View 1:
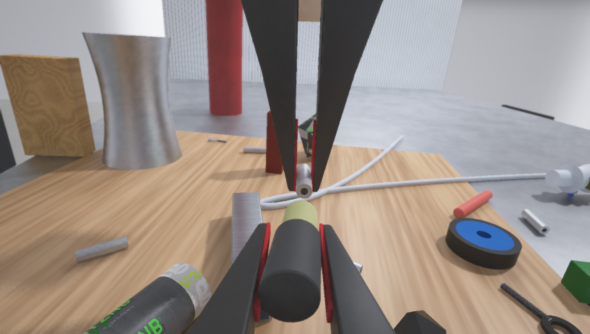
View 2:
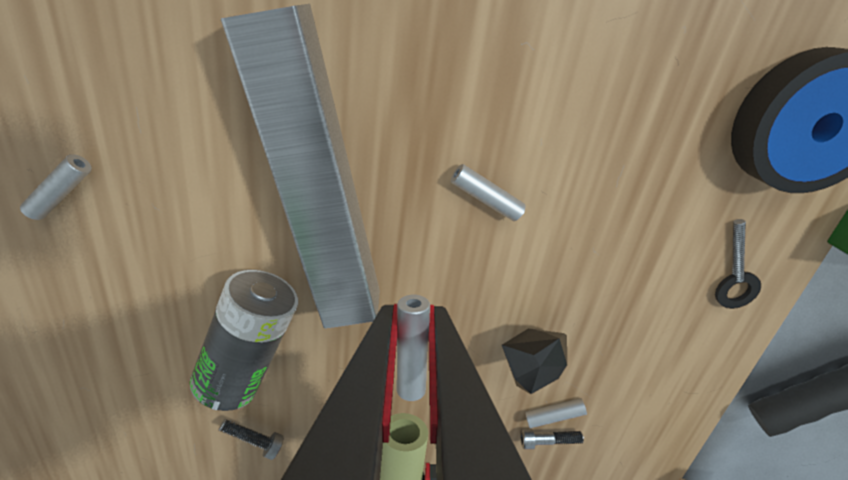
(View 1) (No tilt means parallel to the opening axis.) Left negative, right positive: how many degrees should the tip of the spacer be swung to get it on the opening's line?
-4°
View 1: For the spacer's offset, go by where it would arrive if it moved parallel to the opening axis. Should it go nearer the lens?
No
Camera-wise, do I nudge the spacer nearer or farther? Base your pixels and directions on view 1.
farther
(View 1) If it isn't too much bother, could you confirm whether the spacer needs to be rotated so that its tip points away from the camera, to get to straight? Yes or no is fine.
No
